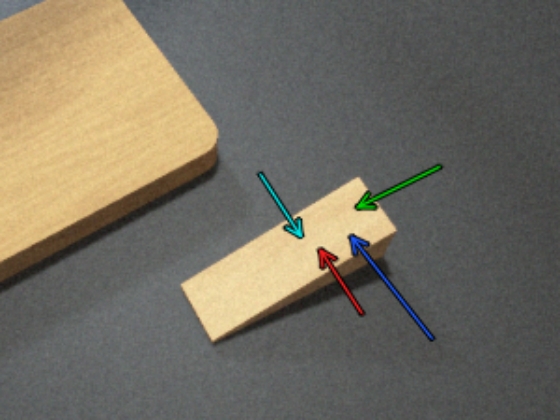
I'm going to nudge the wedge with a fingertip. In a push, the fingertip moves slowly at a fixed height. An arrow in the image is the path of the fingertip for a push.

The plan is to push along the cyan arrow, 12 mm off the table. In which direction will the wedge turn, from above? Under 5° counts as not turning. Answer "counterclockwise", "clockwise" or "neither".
neither
